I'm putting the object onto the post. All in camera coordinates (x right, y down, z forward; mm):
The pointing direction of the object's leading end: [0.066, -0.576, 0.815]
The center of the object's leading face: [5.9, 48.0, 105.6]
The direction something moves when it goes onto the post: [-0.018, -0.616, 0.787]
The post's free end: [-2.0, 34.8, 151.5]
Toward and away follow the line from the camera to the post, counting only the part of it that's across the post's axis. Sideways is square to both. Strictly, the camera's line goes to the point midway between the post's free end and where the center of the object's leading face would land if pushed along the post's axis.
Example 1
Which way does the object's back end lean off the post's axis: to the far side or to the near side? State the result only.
near side
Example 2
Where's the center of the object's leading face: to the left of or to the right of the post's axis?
right
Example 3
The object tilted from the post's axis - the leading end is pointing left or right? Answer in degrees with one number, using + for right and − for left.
+5
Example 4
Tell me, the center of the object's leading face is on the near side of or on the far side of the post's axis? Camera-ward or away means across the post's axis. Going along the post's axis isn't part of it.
near side
